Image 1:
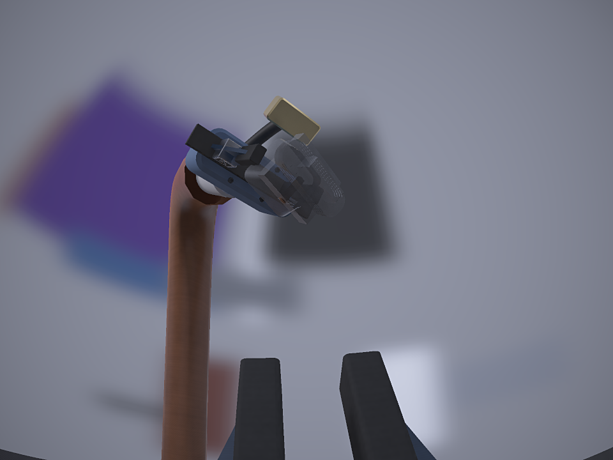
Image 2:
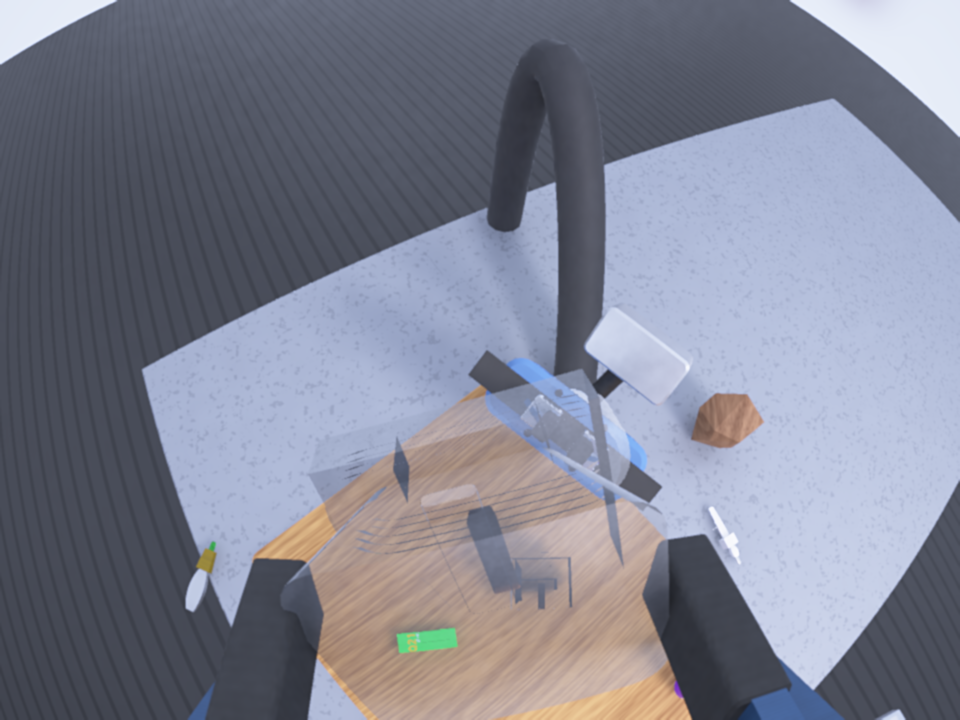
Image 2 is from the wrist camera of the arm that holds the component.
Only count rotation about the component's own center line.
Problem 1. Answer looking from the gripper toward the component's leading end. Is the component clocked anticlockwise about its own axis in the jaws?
Yes
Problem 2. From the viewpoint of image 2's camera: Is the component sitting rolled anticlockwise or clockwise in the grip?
Anticlockwise
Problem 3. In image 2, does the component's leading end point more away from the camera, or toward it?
Away
